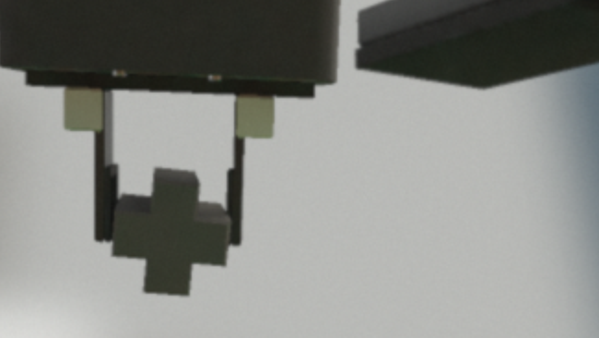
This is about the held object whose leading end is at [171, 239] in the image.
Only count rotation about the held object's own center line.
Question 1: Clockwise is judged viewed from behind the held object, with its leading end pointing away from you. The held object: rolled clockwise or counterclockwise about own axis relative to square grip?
counterclockwise

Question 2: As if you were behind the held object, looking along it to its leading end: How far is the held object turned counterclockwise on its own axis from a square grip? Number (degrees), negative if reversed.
4

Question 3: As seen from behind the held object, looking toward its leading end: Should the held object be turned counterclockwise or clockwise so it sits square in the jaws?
clockwise
